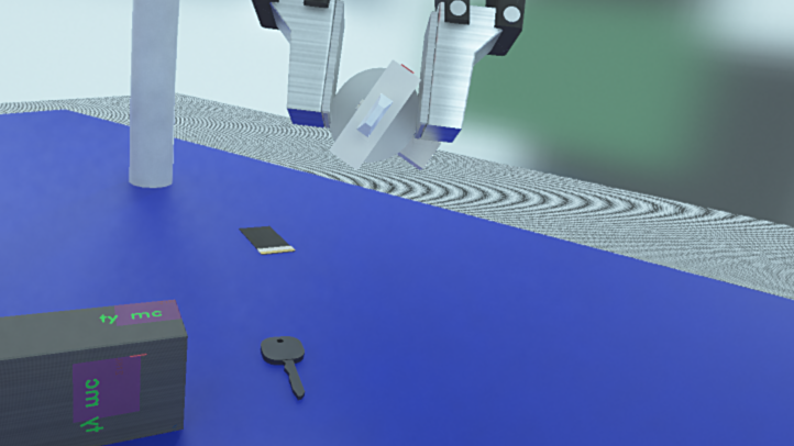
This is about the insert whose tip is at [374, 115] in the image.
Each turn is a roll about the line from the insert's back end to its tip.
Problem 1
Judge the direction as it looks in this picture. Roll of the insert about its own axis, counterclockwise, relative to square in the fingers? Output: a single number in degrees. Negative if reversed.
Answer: -28
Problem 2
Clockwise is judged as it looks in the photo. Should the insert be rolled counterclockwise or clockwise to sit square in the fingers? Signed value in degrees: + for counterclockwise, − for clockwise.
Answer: 28
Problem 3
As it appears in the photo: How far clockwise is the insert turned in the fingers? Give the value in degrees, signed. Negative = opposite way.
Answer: 28
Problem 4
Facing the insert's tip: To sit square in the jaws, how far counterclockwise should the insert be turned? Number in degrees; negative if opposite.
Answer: 28
